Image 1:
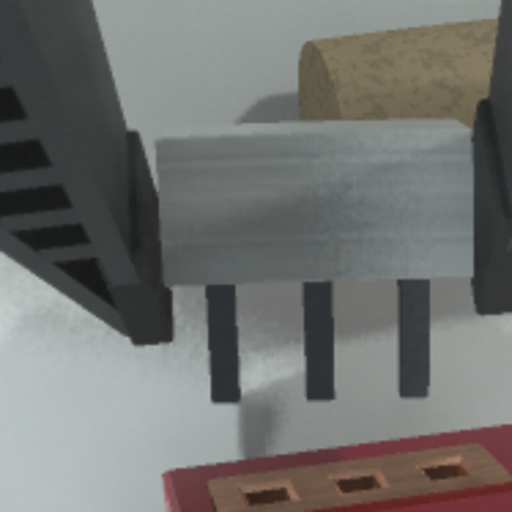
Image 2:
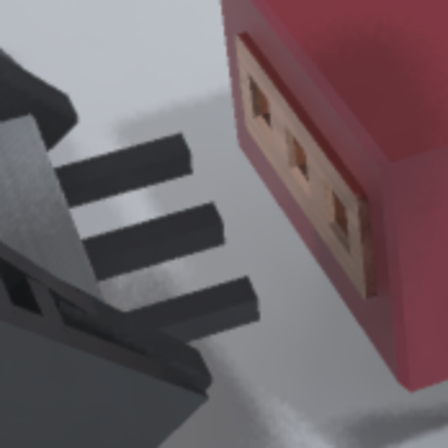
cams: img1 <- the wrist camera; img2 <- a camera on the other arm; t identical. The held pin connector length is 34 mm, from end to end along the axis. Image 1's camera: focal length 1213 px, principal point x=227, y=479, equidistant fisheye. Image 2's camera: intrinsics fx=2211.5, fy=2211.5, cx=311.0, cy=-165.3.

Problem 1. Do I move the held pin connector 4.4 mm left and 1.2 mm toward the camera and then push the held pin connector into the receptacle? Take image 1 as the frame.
No. That move goes the wrong way. Tilt the held pin connector's tail end 2.2 degrees left, pivoting on its leading end. Turn it 10.2 degrees counterclockwise, as seen from its tail end. Move the held pin connector 4.4 mm right and 1.2 mm toward the camera. Then slide it straight in.
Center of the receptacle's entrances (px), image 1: x=358, y=480
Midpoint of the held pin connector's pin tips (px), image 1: x=320, y=396
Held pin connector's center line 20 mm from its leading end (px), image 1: x=316, y=242
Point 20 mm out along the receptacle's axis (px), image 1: x=351, y=332
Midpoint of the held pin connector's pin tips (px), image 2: x=219, y=222
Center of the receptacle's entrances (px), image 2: x=297, y=160
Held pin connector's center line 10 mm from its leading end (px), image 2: x=135, y=247
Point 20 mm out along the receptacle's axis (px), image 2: x=135, y=211
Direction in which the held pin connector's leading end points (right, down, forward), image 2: [0.94, -0.23, 0.26]
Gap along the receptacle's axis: 11.4 mm
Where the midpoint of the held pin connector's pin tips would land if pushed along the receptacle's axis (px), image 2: x=311, y=193
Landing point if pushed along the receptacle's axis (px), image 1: x=325, y=478
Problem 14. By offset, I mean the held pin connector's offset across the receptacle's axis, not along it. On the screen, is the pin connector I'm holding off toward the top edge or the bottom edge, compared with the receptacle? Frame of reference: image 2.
bottom
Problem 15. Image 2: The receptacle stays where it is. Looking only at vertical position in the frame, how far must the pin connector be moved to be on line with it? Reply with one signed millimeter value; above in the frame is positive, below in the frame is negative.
+4.1 mm
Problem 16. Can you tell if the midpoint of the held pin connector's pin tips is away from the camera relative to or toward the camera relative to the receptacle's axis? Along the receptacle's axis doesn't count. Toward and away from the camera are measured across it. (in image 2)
Toward
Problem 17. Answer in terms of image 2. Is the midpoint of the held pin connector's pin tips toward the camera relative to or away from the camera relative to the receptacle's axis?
Toward
